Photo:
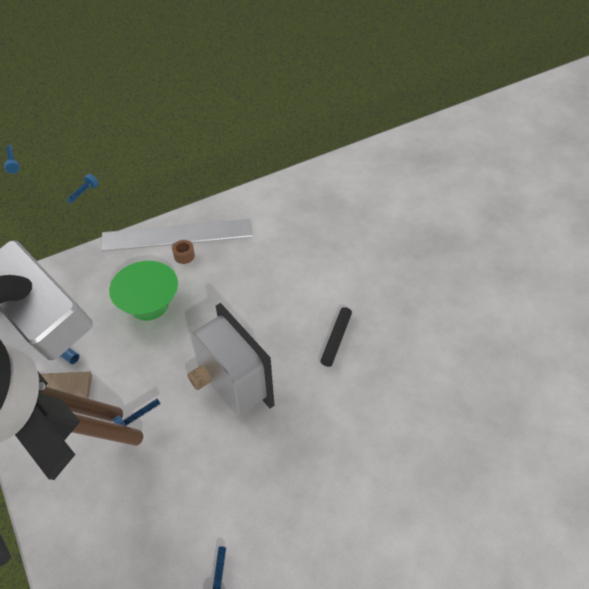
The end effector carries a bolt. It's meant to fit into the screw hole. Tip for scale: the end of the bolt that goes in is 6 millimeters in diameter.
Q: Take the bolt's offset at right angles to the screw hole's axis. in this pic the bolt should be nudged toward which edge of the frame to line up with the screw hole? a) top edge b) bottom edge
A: b
